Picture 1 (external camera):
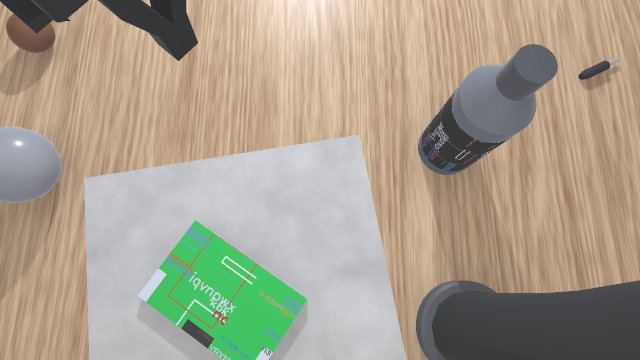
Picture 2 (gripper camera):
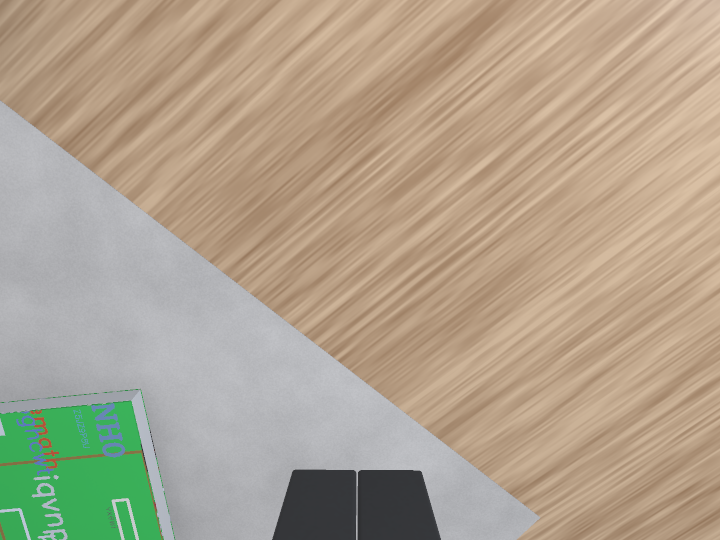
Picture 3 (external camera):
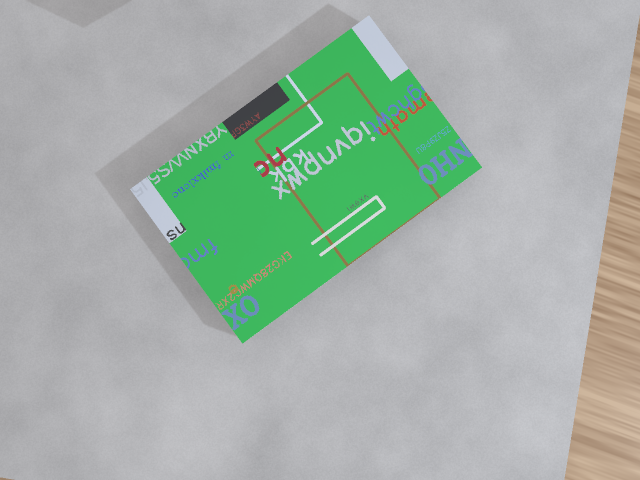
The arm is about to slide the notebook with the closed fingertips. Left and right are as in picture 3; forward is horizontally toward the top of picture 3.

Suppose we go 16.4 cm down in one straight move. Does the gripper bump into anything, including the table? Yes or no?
Yes
